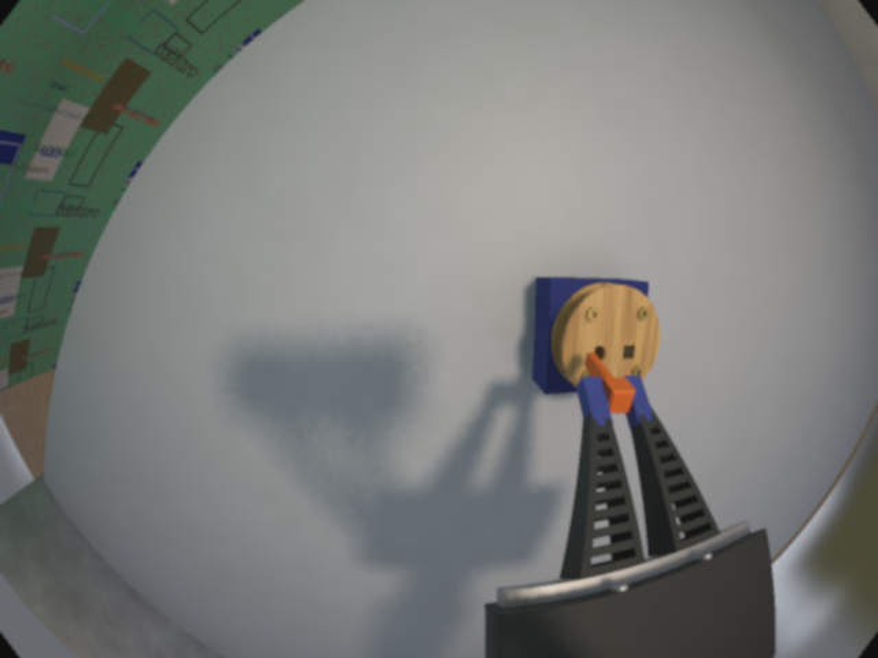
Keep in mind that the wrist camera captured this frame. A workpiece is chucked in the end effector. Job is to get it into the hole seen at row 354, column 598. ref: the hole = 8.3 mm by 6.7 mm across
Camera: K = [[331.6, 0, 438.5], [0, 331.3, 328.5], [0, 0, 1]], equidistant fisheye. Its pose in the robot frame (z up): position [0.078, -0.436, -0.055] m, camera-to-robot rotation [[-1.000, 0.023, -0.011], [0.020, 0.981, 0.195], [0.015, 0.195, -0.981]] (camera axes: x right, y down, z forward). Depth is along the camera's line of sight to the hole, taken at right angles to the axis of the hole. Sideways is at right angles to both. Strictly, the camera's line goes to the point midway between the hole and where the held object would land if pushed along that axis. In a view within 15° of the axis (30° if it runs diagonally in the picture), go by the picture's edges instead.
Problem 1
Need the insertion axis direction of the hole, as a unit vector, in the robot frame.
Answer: [0.00, 0.00, -1.00]
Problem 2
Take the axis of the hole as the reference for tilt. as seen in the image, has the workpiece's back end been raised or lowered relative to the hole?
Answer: it's been lowered.
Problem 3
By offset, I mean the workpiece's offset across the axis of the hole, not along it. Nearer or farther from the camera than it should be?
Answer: nearer
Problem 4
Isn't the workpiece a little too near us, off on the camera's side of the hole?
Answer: Yes
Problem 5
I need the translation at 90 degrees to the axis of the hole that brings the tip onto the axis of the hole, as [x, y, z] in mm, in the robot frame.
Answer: [-9.5, 0.3, 0.0]
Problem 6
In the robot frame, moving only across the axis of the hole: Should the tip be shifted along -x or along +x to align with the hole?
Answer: -x
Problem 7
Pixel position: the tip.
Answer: (589, 359)
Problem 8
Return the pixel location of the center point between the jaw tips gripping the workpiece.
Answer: (609, 380)
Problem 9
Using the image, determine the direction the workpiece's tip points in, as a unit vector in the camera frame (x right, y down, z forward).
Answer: [0.05, -0.37, 0.93]
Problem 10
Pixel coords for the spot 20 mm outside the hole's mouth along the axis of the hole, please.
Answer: (618, 366)
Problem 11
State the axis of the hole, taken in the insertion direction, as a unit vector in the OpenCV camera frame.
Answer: [-0.02, -0.19, 0.98]
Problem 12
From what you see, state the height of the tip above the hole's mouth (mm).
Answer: 9.1 mm
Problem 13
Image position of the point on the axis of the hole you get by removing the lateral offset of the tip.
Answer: (607, 359)
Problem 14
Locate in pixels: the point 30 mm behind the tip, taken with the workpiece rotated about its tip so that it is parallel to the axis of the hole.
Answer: (623, 381)
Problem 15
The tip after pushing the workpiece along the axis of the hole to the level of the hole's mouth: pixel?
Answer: (581, 354)
